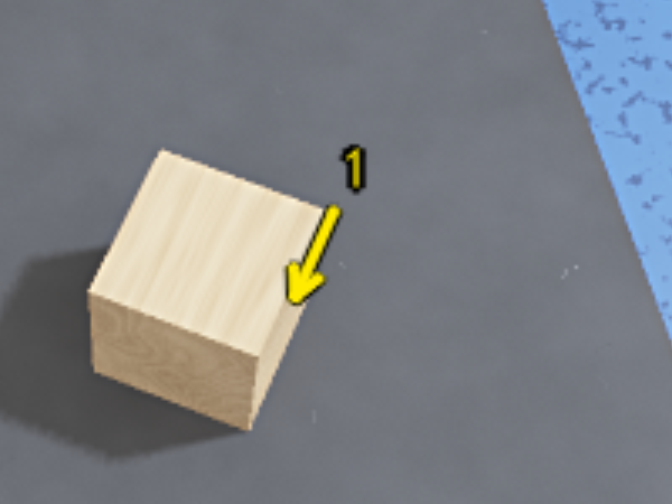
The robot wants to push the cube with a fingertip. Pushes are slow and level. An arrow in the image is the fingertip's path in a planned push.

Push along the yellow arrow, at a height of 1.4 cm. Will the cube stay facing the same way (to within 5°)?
No
